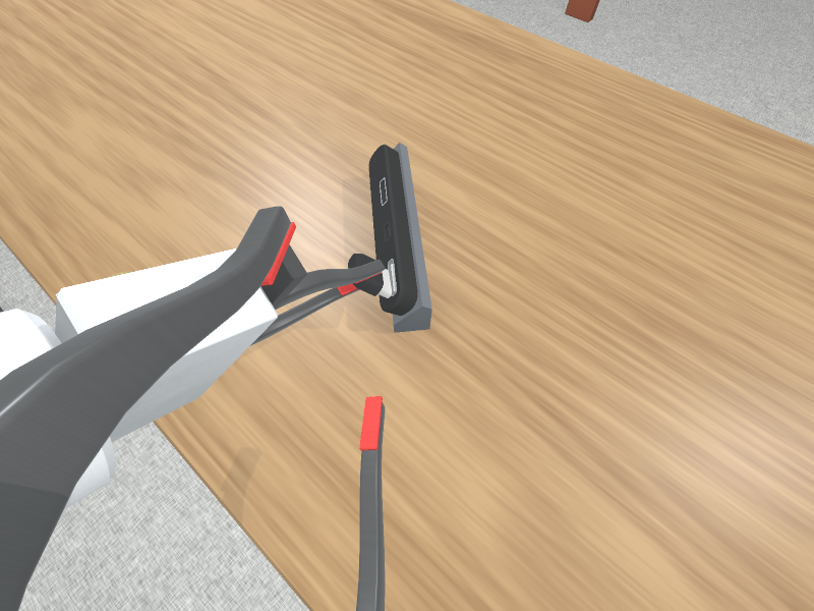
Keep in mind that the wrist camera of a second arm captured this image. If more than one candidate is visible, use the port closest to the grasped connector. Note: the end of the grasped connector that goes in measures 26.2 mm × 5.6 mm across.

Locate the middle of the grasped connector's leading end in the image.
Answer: (388,284)
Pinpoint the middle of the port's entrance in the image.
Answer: (392,277)
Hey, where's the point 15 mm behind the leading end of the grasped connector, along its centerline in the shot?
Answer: (368,274)
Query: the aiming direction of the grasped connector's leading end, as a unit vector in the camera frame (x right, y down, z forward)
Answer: [0.80, 0.37, 0.47]
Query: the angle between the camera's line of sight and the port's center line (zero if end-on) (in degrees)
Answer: 57°
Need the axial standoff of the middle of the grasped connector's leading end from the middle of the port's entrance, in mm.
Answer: 2.5 mm
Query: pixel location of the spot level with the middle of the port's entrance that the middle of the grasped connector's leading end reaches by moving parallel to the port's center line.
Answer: (391,285)
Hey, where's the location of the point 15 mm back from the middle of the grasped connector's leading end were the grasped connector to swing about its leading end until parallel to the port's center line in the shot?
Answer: (368,277)
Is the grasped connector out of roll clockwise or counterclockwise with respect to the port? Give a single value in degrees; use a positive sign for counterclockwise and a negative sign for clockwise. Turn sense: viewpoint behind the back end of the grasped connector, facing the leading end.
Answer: 17
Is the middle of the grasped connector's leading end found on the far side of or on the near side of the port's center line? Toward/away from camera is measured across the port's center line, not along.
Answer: near side
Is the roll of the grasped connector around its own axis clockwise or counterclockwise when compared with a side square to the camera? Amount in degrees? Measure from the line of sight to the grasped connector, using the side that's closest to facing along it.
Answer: clockwise, 31°
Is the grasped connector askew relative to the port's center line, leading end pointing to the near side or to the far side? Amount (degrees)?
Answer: near side, 8°
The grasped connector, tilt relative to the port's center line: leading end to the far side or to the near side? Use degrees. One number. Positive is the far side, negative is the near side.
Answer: -8
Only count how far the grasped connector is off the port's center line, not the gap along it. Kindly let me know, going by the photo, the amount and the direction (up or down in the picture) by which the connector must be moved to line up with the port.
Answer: Up, 5.0 mm
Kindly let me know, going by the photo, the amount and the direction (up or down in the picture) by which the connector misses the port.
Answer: Down, 5.0 mm
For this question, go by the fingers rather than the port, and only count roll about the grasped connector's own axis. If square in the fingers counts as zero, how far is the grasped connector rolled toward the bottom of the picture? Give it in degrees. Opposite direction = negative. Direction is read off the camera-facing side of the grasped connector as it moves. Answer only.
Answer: -16
